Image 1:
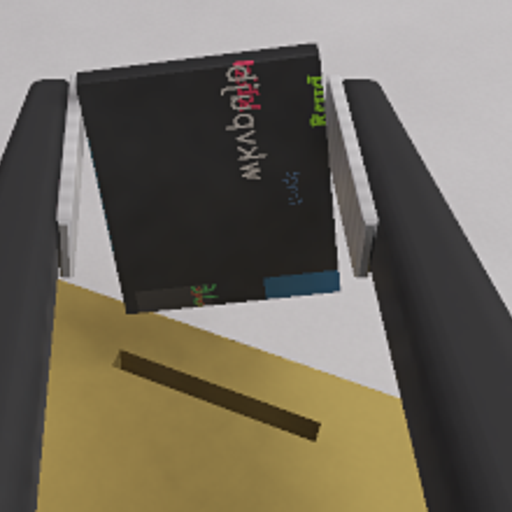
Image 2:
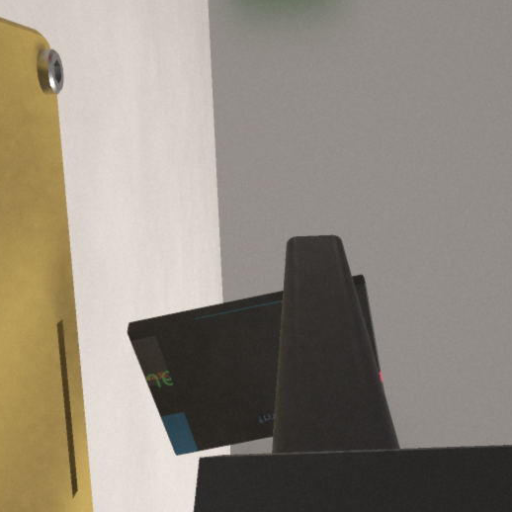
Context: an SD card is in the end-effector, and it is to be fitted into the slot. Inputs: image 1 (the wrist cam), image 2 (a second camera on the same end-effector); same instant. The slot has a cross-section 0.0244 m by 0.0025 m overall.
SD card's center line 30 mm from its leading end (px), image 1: (198, 78)
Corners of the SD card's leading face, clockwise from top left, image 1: (127, 301), (337, 279), (341, 293), (126, 316)
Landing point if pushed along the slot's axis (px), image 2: (78, 395)
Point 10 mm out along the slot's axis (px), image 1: (217, 336)
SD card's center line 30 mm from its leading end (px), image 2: (362, 350)
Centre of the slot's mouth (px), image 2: (67, 409)
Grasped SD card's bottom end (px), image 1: (232, 297)
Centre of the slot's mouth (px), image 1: (213, 393)
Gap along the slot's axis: 11 mm
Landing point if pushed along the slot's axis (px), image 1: (228, 358)
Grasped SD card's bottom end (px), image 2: (152, 392)
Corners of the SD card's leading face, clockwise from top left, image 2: (127, 322), (175, 445), (175, 456), (126, 332)
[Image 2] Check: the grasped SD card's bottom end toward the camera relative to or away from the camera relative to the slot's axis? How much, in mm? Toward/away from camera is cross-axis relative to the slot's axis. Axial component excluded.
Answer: Away, 5 mm
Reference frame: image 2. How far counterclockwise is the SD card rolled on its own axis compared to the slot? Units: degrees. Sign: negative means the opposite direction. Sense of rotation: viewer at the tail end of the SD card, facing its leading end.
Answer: 23
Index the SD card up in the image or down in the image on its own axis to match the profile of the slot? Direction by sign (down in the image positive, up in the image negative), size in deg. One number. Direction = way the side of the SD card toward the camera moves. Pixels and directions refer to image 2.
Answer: -23
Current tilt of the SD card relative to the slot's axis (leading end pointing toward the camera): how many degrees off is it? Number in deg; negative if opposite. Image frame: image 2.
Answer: -3
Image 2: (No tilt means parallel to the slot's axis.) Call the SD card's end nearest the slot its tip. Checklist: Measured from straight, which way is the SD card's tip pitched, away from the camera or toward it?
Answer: The tip is pitched 3° away from the camera.
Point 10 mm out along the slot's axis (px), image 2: (141, 406)
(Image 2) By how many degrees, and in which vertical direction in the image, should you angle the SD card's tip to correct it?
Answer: 9° up
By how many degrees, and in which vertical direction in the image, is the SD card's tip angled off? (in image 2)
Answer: 9° down
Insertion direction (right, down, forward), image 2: [-1.00, 0.04, 0.02]
